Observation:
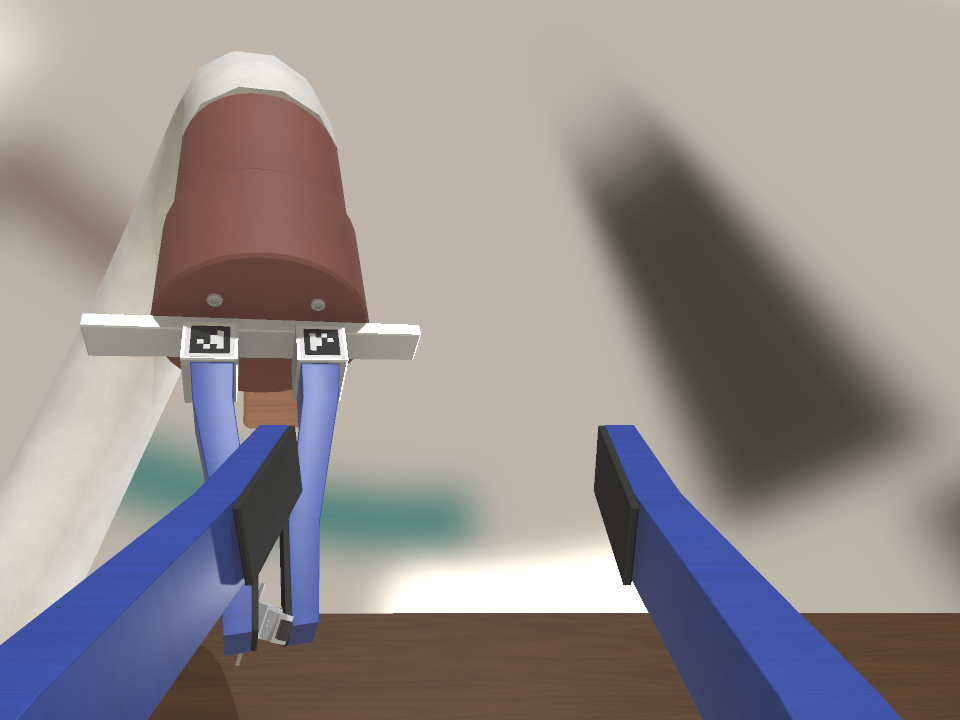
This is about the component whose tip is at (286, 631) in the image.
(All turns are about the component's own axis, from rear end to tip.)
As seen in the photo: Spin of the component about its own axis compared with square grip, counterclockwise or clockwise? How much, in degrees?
Clockwise, 19°

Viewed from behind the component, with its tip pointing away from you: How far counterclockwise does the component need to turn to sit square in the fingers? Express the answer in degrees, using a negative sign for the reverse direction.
-19

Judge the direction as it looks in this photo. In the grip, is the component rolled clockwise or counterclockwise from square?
Clockwise
